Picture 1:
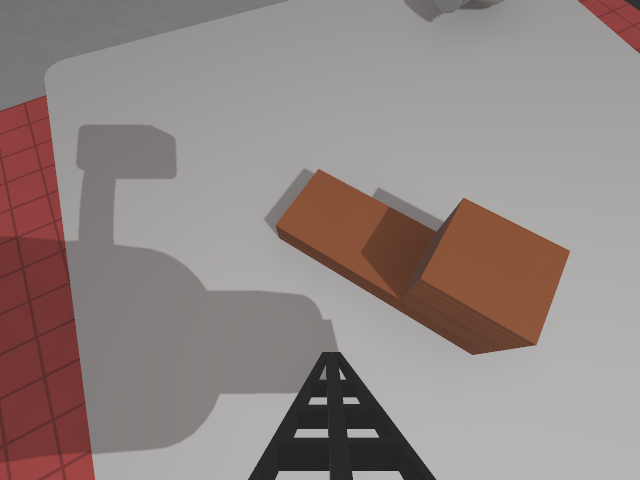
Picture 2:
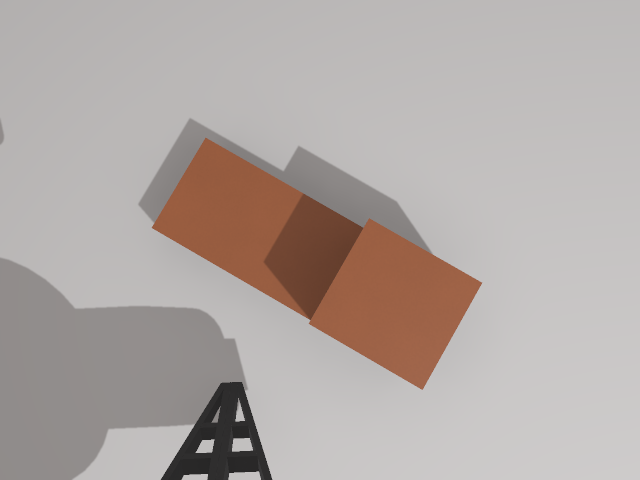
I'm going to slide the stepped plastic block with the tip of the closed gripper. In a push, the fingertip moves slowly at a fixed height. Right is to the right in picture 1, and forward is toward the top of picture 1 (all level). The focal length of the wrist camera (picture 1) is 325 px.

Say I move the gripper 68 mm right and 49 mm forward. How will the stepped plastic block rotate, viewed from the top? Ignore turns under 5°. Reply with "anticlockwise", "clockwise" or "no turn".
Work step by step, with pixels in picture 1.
The push goes from (331, 355) to (454, 260).
In picture 1, it goes mostly right.
The center of mass is at (423, 264). Projected to the push's height, it's at (417, 270).
The push's line passes below the center of mass.
Pushing right, below the center of mass, turns it counterclockwise.
Answer: anticlockwise

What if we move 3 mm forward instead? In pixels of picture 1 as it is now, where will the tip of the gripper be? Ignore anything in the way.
(331, 349)

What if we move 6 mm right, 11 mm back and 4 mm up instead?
(344, 380)
